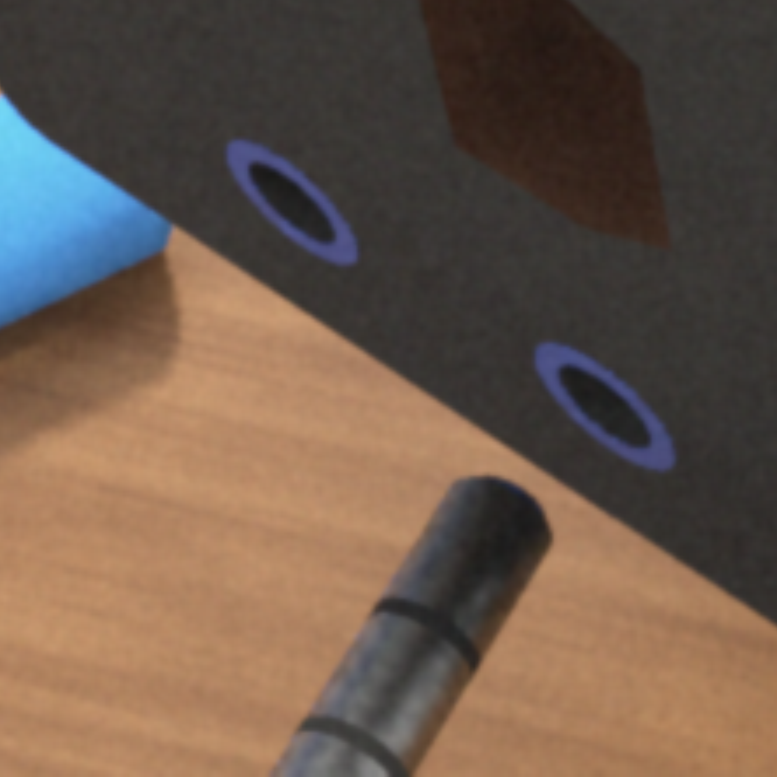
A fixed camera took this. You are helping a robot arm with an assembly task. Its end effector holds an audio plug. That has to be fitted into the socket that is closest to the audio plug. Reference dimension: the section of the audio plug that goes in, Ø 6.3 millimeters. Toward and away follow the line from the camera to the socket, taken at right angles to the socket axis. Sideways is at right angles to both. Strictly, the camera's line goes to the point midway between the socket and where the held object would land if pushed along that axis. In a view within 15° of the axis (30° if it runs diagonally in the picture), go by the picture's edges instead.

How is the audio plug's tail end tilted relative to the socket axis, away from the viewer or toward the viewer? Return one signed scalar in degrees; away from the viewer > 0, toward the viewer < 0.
-9
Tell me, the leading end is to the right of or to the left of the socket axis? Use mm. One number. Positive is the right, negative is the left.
-0.5
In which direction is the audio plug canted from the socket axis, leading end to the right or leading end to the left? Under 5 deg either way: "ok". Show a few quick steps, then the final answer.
Leading end at (509, 501)
10 mm back along its center line: (417, 651)
If it were straight, that would be at (387, 642)
The difference has a component of 28.8 px to the right
At about 19.05 px/mm, that's 28.8 / 19.05 = 1.5 mm
Its tail end leans asin(1.5 / 10) = 9° that way, so its leading end points to the left
Answer: left
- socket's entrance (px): (604, 406)
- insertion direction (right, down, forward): [0.58, -0.64, 0.49]
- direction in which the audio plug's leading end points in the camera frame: [0.41, -0.66, 0.63]
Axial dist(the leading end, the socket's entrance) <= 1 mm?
no
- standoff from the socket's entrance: 7.7 mm
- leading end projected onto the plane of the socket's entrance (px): (599, 398)
